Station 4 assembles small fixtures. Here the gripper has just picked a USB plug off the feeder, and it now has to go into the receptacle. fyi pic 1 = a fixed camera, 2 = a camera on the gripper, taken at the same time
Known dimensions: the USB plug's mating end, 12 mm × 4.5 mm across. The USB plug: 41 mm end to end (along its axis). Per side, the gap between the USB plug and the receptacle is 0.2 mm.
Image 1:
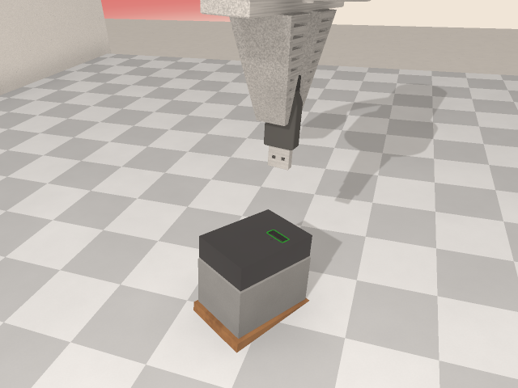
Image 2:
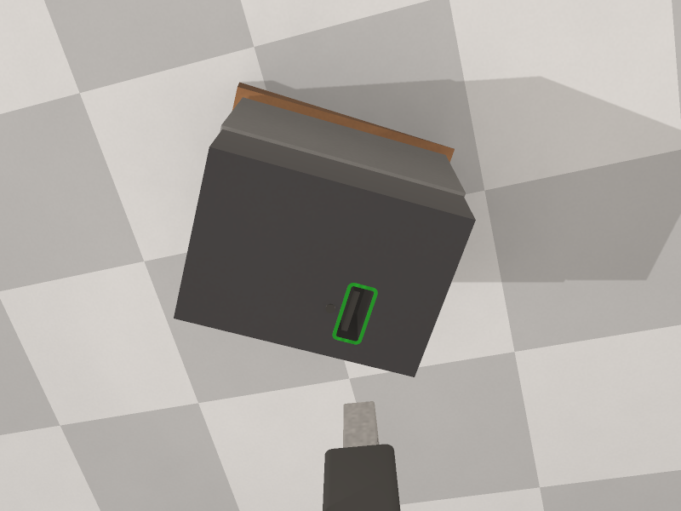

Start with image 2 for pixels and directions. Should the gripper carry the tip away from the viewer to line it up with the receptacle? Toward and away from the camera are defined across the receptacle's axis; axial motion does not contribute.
yes
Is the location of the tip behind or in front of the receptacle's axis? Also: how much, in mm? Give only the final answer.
in front, 3.0 mm
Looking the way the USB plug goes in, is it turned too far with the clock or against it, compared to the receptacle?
Against it
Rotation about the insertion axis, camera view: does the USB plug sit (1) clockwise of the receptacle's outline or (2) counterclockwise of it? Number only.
2
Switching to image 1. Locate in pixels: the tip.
(279,166)
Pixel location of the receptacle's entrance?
(277,236)
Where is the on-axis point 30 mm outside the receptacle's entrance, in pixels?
(281,189)
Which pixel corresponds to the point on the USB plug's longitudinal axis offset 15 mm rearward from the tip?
(281,139)
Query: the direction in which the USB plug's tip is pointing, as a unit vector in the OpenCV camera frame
[-0.05, 0.90, 0.44]
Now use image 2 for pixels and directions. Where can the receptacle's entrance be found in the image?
(354,314)
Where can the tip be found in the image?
(362,434)
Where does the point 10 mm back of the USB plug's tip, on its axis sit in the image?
(364,483)
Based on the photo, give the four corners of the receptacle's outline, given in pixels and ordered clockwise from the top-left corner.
(351,285), (374,291), (357,341), (335,336)
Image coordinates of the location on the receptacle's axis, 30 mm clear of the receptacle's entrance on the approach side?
(357,401)
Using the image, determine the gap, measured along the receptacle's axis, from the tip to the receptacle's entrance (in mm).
42.3 mm
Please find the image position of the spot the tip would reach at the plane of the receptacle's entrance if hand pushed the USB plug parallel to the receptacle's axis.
(357,301)
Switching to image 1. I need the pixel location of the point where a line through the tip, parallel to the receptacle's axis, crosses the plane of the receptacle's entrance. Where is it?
(273,233)
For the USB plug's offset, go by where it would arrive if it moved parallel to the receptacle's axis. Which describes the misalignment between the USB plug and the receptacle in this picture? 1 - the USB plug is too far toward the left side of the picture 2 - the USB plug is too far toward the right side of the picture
1
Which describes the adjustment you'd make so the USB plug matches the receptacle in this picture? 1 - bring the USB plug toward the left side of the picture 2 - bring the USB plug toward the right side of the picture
2
